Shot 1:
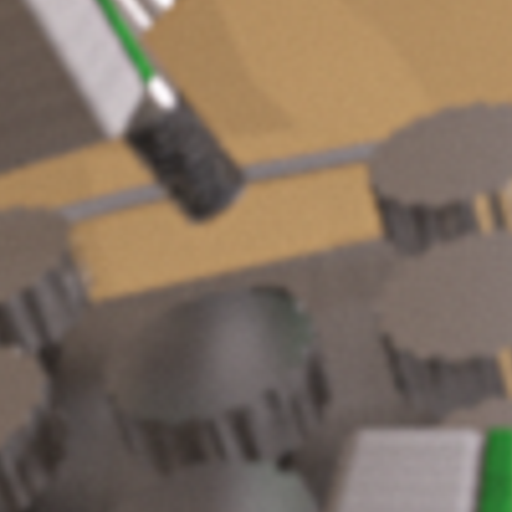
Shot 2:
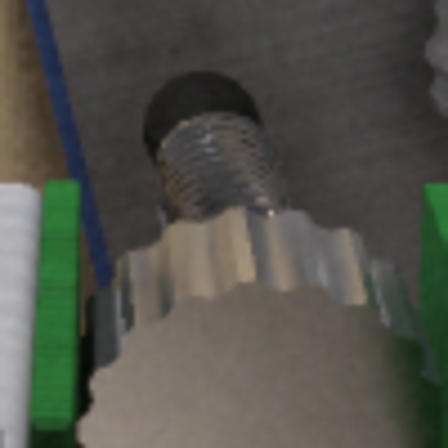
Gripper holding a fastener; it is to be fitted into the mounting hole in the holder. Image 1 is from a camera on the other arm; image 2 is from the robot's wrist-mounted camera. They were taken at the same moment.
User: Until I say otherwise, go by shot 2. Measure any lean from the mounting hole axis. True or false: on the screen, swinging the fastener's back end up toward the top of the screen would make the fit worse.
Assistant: False
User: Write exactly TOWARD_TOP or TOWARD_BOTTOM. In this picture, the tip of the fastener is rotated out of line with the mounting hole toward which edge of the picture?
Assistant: TOWARD_TOP
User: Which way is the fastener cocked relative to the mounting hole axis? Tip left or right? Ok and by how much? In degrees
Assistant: 1° left
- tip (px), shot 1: (218, 201)
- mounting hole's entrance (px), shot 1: (254, 309)
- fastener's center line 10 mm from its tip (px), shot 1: (171, 141)
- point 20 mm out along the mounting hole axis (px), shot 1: (211, 182)
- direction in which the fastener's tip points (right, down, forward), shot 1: [0.51, 0.74, 0.43]
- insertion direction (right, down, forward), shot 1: [0.19, 0.83, 0.51]
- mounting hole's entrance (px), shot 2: (202, 130)
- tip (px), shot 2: (216, 164)
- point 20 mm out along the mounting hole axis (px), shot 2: (219, 173)
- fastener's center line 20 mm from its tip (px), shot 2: (240, 308)
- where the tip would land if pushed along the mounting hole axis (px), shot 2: (202, 128)
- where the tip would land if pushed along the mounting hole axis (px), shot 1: (254, 309)
